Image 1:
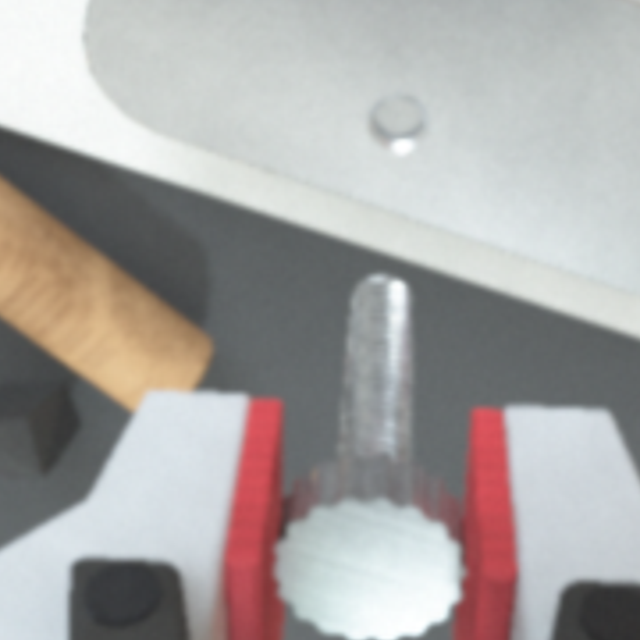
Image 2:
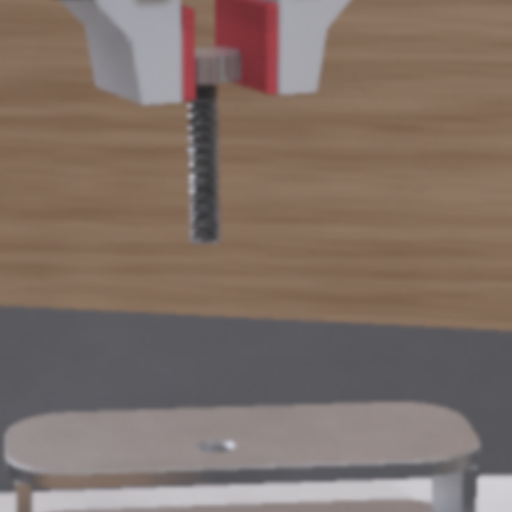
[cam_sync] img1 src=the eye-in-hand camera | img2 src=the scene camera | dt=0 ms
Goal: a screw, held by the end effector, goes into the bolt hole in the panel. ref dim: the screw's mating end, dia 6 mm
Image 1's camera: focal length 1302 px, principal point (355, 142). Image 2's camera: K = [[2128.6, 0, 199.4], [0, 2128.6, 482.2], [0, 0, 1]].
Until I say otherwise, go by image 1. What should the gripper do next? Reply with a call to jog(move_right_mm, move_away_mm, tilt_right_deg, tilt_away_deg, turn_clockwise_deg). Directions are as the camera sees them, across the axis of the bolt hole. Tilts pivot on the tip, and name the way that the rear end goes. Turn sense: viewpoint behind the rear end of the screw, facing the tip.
jog(1.1, 1.5, 0, 1, 0)
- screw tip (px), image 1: (382, 299)
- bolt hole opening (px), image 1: (398, 123)
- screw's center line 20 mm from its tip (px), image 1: (375, 434)
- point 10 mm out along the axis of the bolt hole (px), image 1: (397, 161)
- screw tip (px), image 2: (205, 241)
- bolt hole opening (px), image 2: (215, 446)
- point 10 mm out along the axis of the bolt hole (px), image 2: (215, 397)
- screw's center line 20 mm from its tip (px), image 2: (203, 136)
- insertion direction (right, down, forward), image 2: [0.01, 0.94, 0.33]
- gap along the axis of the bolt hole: 41 mm
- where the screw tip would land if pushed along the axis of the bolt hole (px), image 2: (207, 444)
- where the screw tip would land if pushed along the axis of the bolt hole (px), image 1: (390, 112)
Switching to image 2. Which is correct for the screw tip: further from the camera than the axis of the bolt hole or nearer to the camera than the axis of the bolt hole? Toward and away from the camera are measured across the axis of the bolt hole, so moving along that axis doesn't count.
further
